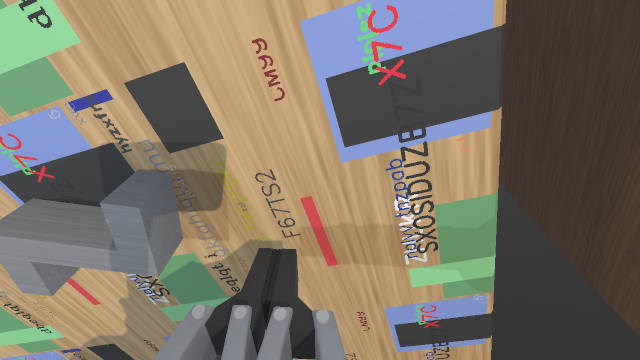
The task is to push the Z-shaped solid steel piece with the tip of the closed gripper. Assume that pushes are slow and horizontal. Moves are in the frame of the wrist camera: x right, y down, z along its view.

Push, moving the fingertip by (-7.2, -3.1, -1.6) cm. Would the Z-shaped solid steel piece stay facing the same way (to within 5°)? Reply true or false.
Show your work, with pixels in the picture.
The push goes from (279, 264) to (103, 202).
In the picture, it goes mostly left.
The center of mass is at (93, 236). Projected to the push's height, it's at (88, 241).
The push's line passes above the center of mass.
Pushing left, above the center of mass, turns it counterclockwise.
Answer: false
